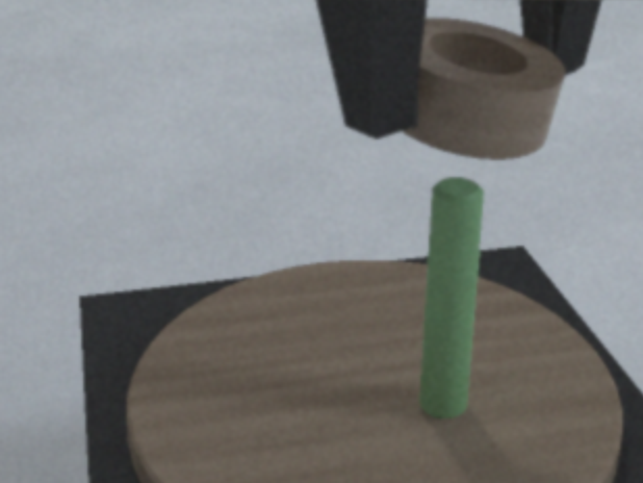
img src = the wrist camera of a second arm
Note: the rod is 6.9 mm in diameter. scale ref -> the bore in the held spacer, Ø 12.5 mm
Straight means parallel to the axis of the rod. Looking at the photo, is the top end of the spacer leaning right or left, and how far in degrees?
Right, 9°
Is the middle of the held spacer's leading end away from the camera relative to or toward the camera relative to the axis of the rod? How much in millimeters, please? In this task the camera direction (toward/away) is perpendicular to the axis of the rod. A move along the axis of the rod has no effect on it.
toward, 1.3 mm
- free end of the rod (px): (458, 185)
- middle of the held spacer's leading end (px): (461, 118)
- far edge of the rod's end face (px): (458, 177)
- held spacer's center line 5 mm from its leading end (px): (470, 82)
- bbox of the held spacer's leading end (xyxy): [378, 80, 546, 161]
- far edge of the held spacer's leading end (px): (464, 84)
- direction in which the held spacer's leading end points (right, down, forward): [-0.19, 0.89, 0.42]
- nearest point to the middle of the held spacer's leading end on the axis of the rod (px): (463, 114)
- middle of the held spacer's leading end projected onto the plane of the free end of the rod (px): (457, 190)
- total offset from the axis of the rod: 1.3 mm
